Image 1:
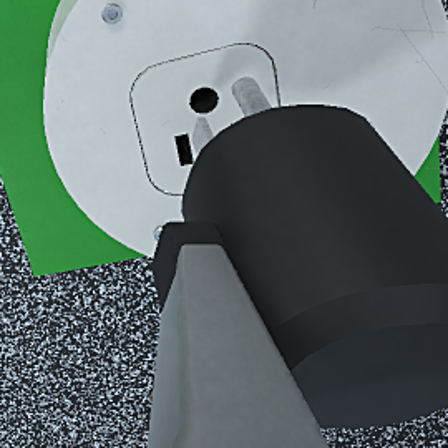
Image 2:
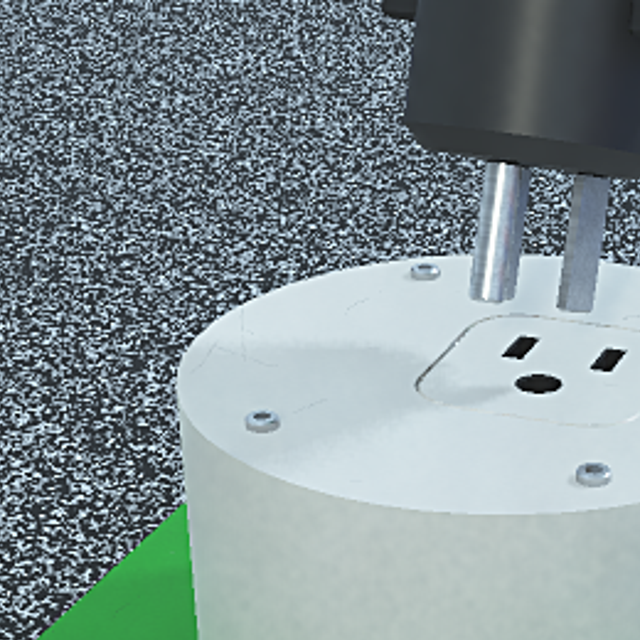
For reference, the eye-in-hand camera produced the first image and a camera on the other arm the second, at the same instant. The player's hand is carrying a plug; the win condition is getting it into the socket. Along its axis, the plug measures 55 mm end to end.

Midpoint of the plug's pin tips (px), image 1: (234, 108)
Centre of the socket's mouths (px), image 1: (208, 124)
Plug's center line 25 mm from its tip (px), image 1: (284, 201)
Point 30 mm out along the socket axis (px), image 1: (254, 184)
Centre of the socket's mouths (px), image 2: (552, 367)
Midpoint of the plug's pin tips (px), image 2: (512, 303)
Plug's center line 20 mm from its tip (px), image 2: (533, 145)
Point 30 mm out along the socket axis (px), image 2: (557, 148)
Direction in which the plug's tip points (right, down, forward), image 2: [-0.13, 0.96, 0.25]
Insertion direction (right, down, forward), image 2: [0.00, 0.84, 0.55]
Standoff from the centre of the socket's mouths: 0.0112 m
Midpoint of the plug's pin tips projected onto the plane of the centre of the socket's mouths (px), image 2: (511, 383)
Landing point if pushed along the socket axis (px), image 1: (218, 92)

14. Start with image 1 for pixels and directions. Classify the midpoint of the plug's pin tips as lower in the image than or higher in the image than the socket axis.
Higher

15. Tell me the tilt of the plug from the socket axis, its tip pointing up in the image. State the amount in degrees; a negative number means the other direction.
+19

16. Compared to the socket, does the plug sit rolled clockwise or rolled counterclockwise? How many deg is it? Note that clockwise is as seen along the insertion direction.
Clockwise, 17 degrees

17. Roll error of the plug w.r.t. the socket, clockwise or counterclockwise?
Clockwise

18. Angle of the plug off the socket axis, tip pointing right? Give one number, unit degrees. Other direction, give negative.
-5

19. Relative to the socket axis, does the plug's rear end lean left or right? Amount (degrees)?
Right, 5 degrees

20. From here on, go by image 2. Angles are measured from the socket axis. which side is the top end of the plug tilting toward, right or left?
right

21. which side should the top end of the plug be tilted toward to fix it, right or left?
left
